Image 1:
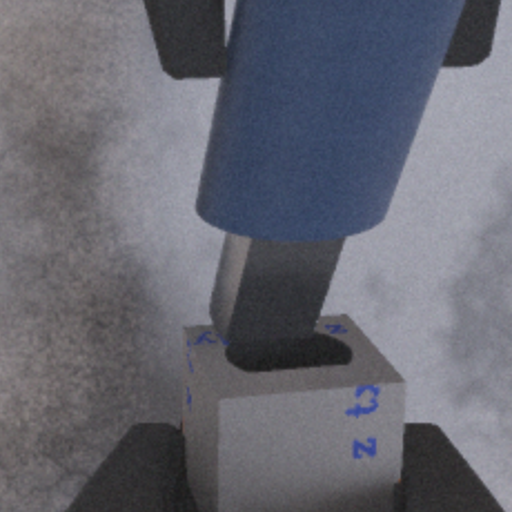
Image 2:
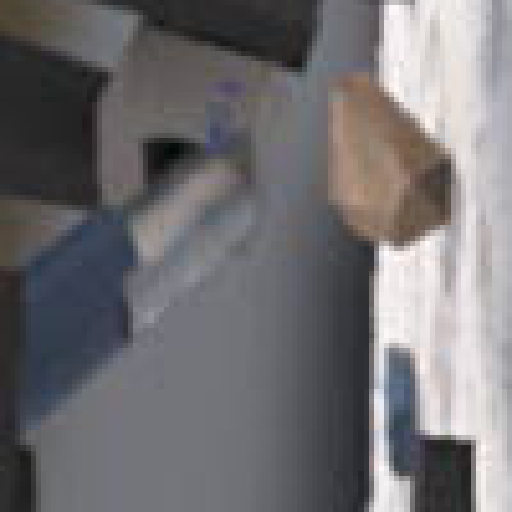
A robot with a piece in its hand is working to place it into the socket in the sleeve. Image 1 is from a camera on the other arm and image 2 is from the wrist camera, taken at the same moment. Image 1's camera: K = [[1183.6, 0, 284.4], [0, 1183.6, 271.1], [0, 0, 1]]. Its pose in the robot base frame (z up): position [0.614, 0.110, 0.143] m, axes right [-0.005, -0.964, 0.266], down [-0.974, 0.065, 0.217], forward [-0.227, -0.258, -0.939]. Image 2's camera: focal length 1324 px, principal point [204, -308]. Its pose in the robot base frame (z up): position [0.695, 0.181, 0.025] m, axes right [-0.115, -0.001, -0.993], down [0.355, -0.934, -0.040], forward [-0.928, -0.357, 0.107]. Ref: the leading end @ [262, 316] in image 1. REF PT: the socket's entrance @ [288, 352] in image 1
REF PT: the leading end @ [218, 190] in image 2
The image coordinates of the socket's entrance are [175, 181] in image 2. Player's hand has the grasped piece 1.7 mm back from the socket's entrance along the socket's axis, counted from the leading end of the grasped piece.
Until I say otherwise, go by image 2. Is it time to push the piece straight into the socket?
Not yet. Tilt the piece's tail end 28 degrees to the right and 11 degrees nearer to the camera, pivoting on its leading end. Shift the piece 4.6 mm to the left and 2.5 mm further from the camera. Then push it straight in.
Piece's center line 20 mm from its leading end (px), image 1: [305, 163]
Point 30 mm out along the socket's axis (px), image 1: [297, 23]
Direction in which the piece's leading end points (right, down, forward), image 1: [-0.20, 0.66, 0.72]
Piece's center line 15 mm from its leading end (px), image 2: [116, 276]
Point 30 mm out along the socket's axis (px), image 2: [92, 417]
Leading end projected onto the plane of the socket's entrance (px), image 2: [222, 179]
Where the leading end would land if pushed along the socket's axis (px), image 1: [261, 333]
